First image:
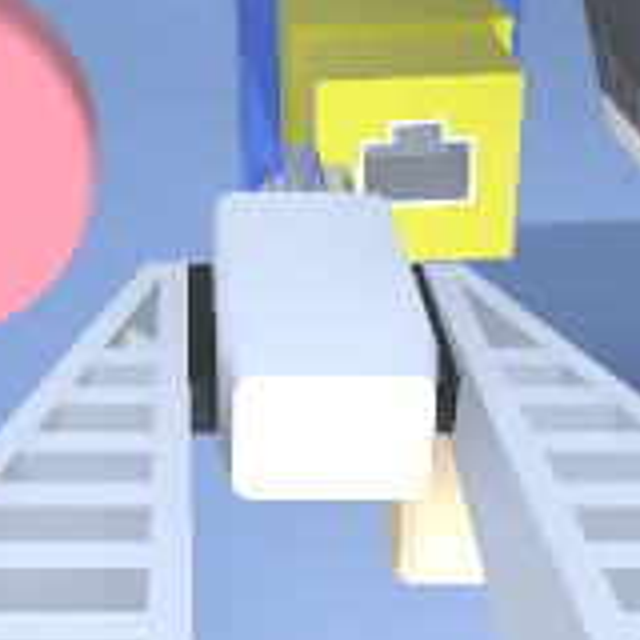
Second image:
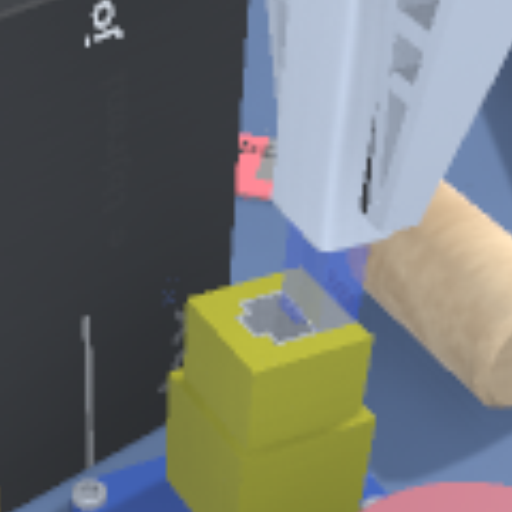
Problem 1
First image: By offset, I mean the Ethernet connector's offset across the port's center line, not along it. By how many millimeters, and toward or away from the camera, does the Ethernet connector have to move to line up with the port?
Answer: 6.8 mm away from the camera.
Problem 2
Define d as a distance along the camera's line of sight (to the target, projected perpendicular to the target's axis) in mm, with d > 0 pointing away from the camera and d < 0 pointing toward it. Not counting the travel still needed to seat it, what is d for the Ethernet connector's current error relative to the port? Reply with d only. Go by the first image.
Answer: -6.8
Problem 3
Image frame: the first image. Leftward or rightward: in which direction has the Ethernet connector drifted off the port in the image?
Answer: Leftward
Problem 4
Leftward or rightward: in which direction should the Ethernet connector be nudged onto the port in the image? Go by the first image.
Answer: Rightward
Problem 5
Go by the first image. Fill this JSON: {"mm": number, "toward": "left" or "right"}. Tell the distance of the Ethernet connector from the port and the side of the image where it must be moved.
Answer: {"mm": 14.0, "toward": "right"}
